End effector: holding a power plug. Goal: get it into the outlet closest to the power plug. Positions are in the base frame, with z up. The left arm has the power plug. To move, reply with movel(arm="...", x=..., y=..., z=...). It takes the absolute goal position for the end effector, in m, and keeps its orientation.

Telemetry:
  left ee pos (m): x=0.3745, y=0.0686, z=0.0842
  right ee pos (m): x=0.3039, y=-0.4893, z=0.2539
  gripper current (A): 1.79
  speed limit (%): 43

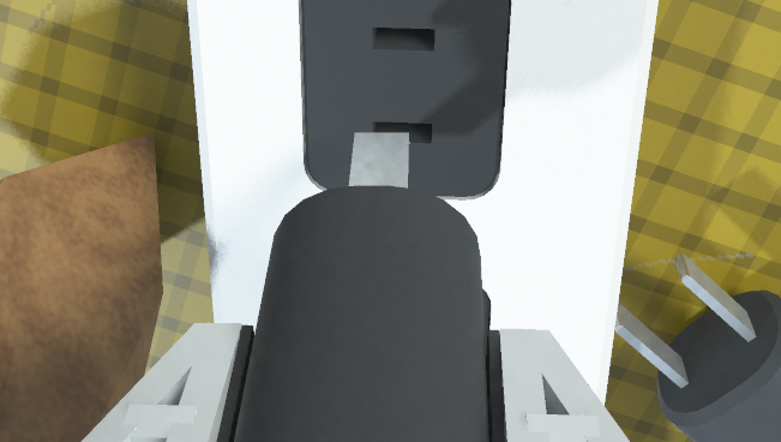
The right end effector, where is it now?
x=0.3039, y=-0.4893, z=0.2539
